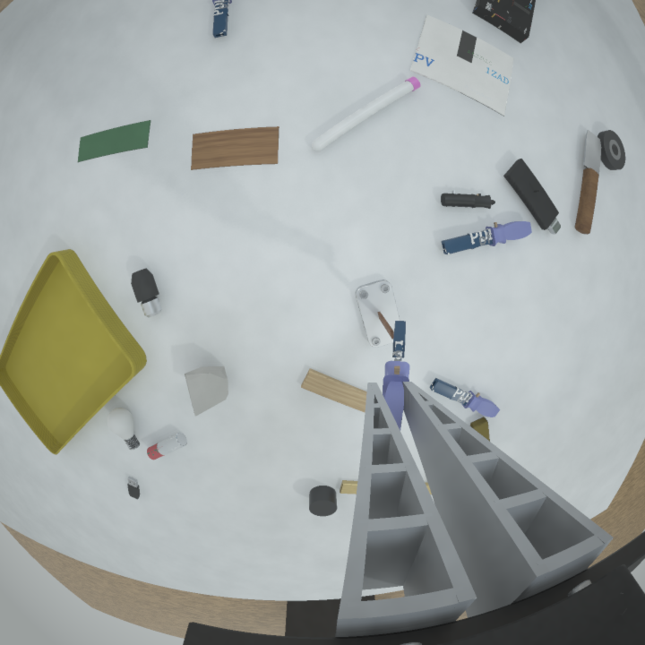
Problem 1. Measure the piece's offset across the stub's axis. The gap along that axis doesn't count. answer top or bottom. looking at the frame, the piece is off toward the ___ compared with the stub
top

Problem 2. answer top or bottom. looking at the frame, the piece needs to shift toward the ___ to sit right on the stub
bottom

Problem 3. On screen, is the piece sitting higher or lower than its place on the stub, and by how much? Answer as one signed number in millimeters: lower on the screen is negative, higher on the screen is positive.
+5.4 mm

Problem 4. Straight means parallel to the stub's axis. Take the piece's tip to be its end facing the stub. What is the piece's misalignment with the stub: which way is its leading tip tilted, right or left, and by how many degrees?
Right, 15 degrees

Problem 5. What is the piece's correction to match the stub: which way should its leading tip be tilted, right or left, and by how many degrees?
Left, 15 degrees

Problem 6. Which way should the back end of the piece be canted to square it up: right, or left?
It should be canted right.

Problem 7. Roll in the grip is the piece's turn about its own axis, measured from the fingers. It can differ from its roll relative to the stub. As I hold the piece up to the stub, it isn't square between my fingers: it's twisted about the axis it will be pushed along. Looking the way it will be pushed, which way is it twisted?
Counterclockwise

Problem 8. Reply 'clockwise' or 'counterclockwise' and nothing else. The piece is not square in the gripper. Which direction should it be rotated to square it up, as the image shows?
clockwise

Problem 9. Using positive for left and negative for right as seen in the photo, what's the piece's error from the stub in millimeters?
-3.4 mm

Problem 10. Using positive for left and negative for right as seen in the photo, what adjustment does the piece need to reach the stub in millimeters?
+3.4 mm

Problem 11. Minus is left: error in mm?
3.4 mm

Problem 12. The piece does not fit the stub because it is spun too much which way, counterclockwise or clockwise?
clockwise

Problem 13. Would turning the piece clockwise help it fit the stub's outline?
No.

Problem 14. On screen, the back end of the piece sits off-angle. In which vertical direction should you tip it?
Up

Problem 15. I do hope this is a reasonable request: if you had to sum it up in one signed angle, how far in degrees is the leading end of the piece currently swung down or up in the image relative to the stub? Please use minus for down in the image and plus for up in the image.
+14°
